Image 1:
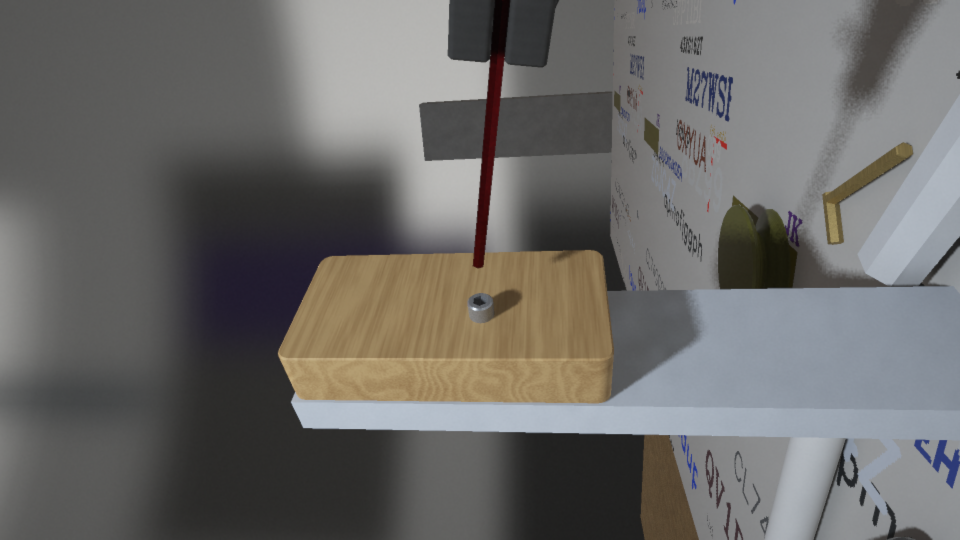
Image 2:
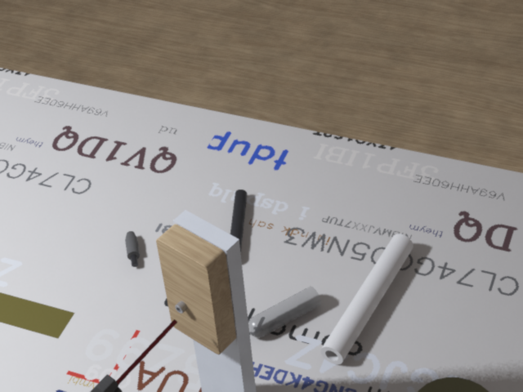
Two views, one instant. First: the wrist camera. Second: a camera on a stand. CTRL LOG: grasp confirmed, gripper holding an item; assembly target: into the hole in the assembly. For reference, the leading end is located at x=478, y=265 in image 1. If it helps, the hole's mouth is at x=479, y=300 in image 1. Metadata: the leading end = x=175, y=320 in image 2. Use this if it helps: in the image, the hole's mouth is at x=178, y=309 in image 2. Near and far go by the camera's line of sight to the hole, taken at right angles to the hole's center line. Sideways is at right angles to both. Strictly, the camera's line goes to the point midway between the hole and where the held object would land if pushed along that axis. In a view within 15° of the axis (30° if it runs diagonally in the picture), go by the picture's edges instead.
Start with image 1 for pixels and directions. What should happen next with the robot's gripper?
Swing the item's back end 9° left and 4° to the far side, pivoting on its leading end. Roll it 2° clockwise, as seen from its back end. Shift the item 0.0007 m left and 0.0047 m to the near side. Then slide it straight in.
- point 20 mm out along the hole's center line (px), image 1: x=471, y=238
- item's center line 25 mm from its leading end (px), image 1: x=485, y=183
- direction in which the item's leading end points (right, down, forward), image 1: [-0.07, 0.73, 0.68]
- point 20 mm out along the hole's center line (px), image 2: x=157, y=329
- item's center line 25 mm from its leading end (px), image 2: x=148, y=349
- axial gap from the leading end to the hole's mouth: 0.0079 m
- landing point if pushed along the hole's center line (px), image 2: x=184, y=313
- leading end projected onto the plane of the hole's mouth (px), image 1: x=481, y=288
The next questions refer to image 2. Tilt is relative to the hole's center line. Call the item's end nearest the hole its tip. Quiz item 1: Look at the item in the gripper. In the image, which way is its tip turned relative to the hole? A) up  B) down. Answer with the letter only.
A
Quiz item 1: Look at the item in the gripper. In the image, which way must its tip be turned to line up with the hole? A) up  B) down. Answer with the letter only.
B
